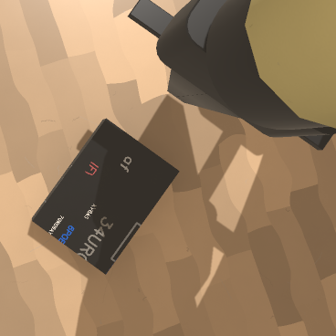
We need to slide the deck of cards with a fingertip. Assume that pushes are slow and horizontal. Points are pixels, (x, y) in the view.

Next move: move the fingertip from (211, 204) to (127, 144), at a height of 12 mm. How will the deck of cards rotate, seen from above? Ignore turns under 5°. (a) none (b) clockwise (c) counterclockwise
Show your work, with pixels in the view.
In the view, it goes mostly left.
The center of mass is at (104, 195).
The push's line passes above the center of mass.
Pushing left, above the center of mass, turns it counterclockwise.
Answer: c
